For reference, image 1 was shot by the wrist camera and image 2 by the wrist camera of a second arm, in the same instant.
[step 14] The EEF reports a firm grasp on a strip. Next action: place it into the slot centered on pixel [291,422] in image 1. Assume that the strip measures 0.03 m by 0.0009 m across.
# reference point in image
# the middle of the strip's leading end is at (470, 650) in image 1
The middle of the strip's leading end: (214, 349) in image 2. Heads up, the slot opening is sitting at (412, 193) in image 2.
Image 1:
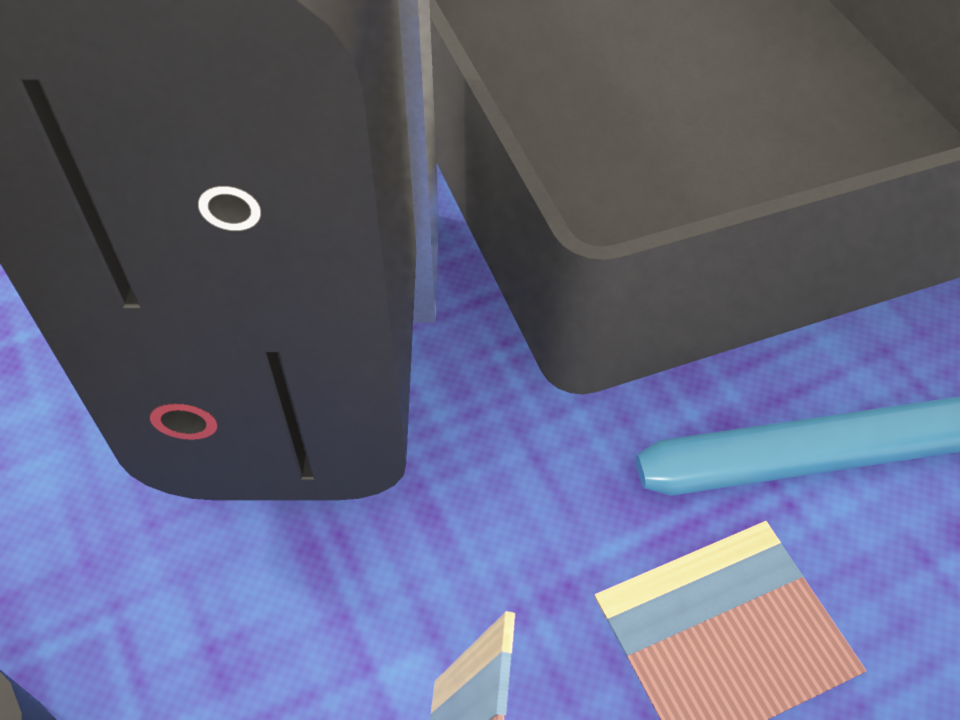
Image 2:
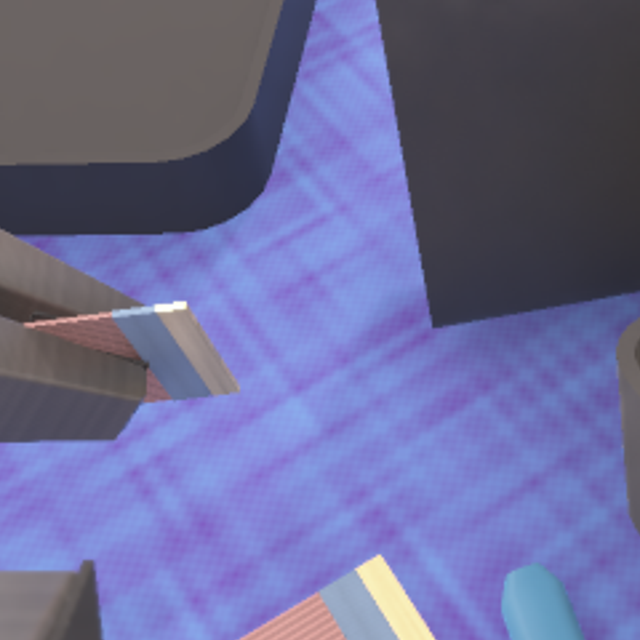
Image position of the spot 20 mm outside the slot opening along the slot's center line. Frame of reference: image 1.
(272, 564)

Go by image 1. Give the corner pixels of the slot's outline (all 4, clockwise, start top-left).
(265, 353), (277, 353), (312, 478), (302, 478)

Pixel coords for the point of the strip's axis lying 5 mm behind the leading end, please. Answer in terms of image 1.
(465, 695)

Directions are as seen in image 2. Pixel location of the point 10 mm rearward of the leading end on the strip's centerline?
(144, 358)

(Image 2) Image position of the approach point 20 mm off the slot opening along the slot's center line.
(282, 215)

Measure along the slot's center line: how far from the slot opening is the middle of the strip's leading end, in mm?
30.3 mm

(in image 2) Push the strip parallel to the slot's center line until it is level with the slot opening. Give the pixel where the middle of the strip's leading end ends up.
(427, 311)

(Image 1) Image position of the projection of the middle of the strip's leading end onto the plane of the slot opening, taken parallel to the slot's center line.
(471, 423)

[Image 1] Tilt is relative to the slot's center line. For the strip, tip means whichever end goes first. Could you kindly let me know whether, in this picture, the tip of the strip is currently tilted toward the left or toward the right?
The tip is tilted toward the right.

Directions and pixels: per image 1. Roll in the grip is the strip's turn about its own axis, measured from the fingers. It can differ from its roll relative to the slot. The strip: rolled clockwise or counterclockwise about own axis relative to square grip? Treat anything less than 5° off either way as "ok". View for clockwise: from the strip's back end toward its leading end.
Clockwise

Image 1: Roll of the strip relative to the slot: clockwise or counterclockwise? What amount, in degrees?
16.1° clockwise

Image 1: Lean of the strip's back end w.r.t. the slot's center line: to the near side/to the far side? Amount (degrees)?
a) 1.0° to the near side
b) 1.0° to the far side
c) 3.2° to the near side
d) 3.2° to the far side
d

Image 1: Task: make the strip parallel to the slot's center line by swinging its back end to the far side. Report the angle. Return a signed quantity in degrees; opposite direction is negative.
-3.2
